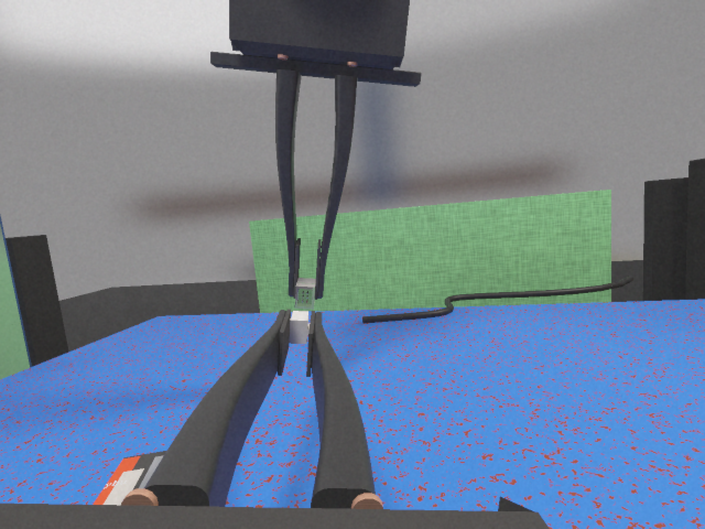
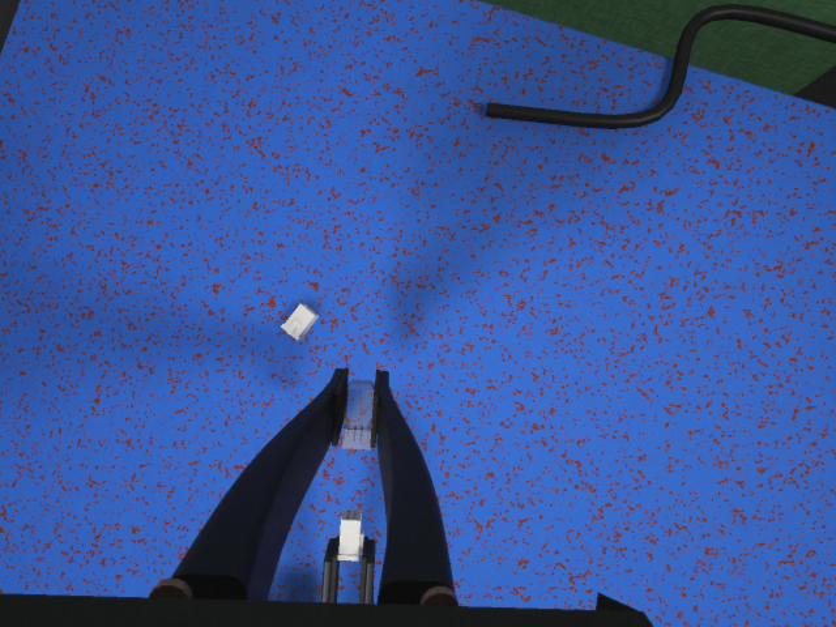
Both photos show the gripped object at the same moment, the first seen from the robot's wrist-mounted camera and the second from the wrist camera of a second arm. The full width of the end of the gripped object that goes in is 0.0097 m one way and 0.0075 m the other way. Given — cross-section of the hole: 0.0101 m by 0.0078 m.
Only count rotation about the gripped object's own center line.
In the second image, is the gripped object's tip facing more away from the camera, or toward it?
toward
